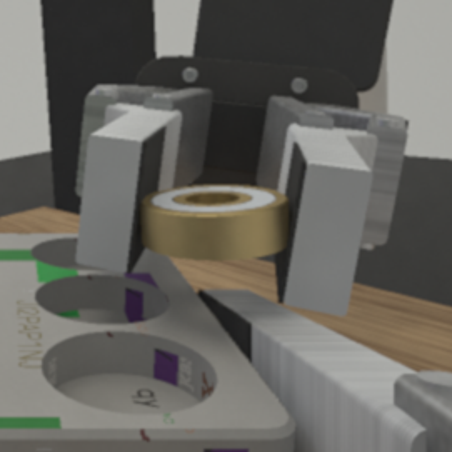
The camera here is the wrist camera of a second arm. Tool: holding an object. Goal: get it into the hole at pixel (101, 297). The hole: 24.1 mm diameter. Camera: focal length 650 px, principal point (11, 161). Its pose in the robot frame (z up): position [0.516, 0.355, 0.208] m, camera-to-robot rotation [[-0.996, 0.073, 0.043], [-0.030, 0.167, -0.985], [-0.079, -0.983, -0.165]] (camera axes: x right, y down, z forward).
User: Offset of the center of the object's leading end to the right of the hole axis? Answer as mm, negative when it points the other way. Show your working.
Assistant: Leading end at (213, 239), hole at (101, 297)
Gap along the axis ≈ 12.1 mm
Pushed straight in, it lands at (209, 307)
Its miss has a component of 108.8 px to the right
Scale that way ≈ 5.83 px/mm
Offset = 108.8 / 5.83 = 18.7 mm
Answer: 18.7

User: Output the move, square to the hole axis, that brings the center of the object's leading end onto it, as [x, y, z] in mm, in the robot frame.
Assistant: [18.1, -4.3, 1.4]

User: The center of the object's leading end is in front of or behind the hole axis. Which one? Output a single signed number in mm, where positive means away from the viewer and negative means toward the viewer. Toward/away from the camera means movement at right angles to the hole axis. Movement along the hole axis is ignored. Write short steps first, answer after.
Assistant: Leading end at (213, 239), hole at (101, 297)
Gap along the axis ≈ 12.1 mm
Pushed straight in, it lands at (209, 307)
Its miss has a component of 1.4 px toward the viewer
Scale that way ≈ 2.1 px/mm
Offset = 1.4 / 2.1 = 0.7 mm
Answer: -0.7

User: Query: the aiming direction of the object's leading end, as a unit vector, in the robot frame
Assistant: [-0.01, 0.03, -1.00]

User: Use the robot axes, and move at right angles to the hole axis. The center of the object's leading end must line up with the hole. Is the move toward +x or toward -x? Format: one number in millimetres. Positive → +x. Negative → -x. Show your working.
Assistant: Move to the right ≈ -18.7 mm, along [-0.98, 0.20, -0.08]
Move away from the viewer ≈ 0.7 mm, along [-0.19, -0.98, -0.02]
x: -18.7 × -0.98 + 0.7 × -0.19 = 18.2 mm
Answer: 18.2

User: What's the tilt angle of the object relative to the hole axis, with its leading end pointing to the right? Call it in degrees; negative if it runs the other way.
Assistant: 5

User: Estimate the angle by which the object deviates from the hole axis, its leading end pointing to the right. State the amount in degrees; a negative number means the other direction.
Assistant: 5

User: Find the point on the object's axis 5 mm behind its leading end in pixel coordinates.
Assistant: (212, 210)

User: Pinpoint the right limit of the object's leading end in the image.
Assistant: (288, 238)

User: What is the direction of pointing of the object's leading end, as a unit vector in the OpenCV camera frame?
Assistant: [0.08, 0.99, 0.14]

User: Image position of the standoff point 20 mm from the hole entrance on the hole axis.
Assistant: (104, 188)

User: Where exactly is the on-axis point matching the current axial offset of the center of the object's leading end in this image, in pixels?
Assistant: (103, 232)

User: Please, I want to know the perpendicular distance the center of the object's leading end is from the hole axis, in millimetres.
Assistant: 18.7 mm

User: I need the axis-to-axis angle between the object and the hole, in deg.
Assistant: 5°
